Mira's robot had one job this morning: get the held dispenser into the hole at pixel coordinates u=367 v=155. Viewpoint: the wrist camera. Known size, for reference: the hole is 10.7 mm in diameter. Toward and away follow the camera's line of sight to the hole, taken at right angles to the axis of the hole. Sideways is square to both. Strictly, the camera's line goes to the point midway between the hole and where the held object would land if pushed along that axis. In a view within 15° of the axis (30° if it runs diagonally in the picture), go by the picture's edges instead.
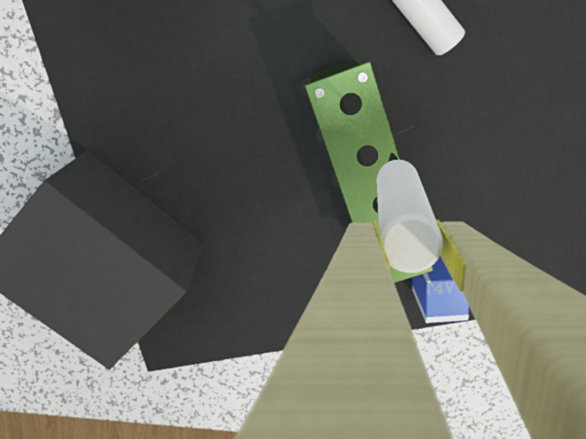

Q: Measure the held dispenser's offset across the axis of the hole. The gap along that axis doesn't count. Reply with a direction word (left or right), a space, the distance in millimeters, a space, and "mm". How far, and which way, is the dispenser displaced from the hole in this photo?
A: right 9.9 mm

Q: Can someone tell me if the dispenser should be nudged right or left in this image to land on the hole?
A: It should be nudged left.

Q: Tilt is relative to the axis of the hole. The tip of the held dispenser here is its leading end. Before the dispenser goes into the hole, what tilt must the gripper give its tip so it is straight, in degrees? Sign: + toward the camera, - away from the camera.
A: +8°

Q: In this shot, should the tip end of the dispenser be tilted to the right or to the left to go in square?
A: It should be tilted to the left.

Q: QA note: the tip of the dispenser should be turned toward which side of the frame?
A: Left

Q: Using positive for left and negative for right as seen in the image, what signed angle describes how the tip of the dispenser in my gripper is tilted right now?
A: -4°

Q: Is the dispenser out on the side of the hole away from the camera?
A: No

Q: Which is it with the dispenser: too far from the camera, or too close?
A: Too close to the camera, 4.7 mm.
